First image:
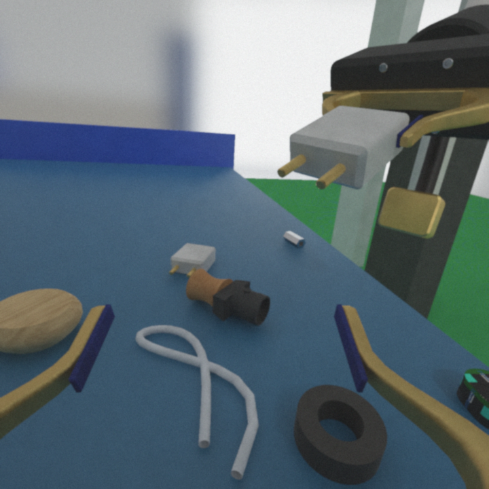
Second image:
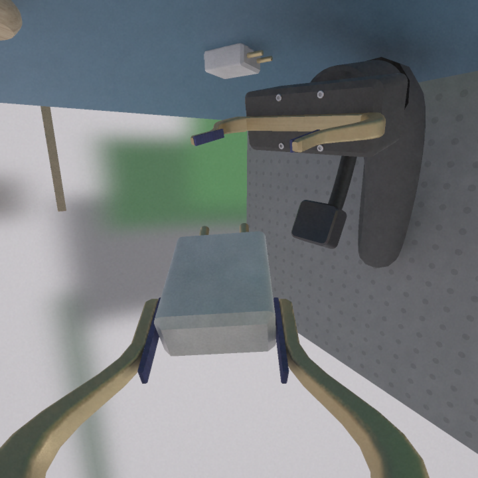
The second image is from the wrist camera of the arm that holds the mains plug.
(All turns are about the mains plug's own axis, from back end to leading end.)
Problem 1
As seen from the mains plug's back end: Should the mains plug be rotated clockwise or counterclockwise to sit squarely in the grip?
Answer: clockwise
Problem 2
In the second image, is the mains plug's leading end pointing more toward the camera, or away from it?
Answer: away
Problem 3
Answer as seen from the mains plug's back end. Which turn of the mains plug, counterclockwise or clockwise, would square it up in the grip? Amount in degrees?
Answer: clockwise, 5°
